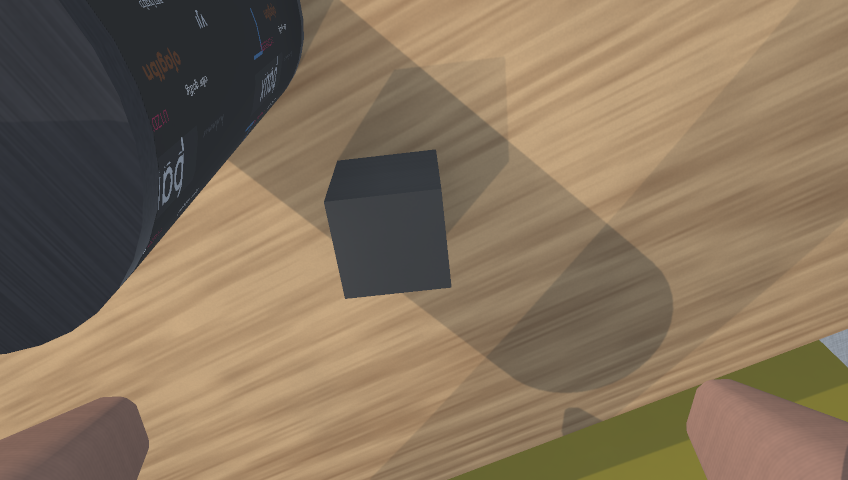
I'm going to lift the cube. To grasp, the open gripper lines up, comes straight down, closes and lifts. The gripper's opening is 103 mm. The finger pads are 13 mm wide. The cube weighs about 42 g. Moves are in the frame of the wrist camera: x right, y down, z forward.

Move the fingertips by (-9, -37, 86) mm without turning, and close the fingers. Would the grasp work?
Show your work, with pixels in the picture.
Open fingertips: (244, 230) and (543, 223)
Their height above the table: 19 mm
Way in: clear.
The fingers overlap it by 17 mm from their tips.
Width at the pads: 36 mm
Once gripped, the pads press on it about 5° from head-on.
Weight: about 42 g
Center of mass: (392, 221), 1 mm horizontally from the middle of where it's gripped
The pads can hold that.
Answer: Yes.

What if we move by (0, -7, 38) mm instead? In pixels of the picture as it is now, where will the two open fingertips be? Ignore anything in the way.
(219, 344) and (619, 333)
